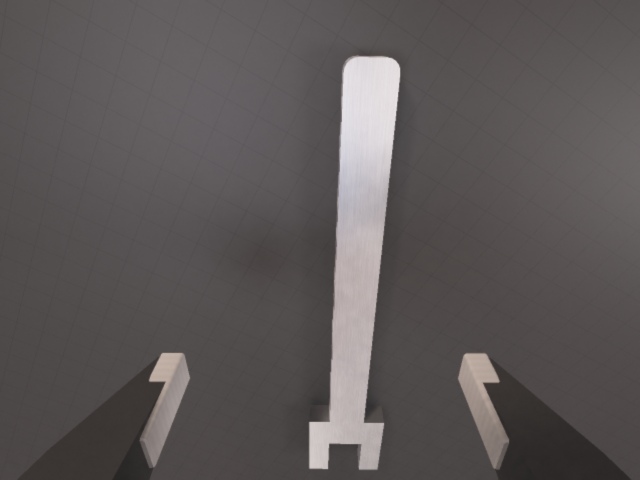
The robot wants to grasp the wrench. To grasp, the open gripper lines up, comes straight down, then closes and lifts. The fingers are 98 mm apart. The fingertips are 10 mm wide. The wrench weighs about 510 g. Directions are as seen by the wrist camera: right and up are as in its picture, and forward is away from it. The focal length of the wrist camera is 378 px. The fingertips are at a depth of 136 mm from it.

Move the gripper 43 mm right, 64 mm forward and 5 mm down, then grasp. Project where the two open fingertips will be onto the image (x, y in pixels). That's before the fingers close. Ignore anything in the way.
(310, 335) and (495, 335)

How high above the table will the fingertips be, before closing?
5 mm

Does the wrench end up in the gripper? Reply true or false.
true

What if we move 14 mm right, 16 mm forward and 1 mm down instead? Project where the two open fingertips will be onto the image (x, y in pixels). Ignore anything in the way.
(235, 355) and (480, 356)

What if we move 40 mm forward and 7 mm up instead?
(217, 322) and (428, 322)

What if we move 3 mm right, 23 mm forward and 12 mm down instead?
(213, 376) and (447, 376)

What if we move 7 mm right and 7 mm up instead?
(206, 345) and (478, 345)

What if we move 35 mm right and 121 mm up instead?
(284, 31) and (558, 29)

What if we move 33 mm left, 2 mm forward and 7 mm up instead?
(99, 345) and (367, 346)
